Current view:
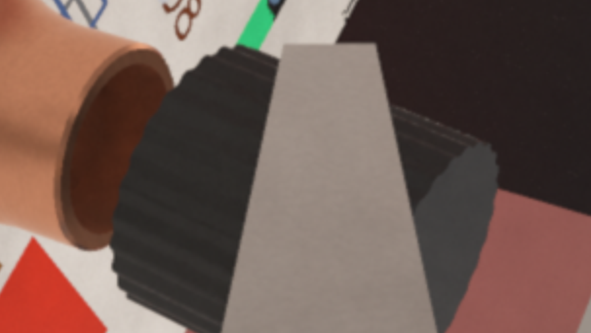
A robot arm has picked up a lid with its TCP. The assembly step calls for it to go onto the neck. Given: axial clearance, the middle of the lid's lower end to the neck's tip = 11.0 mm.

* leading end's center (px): (196, 176)
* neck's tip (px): (121, 149)
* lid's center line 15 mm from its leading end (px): (312, 228)
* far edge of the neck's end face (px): (167, 164)
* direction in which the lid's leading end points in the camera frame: [-0.85, -0.38, 0.36]
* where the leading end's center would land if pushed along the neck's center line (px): (112, 149)
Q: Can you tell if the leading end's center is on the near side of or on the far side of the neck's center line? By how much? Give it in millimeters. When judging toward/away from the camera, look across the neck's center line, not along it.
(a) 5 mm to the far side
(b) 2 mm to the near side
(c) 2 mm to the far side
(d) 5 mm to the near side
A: b
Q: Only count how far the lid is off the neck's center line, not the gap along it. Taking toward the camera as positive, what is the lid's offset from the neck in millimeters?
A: 2 mm
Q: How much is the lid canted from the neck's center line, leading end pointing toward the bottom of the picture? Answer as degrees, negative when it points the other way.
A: -6
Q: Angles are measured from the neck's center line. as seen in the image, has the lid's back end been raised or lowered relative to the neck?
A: it's been lowered.
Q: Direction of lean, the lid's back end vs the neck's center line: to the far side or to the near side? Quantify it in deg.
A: near side, 1°
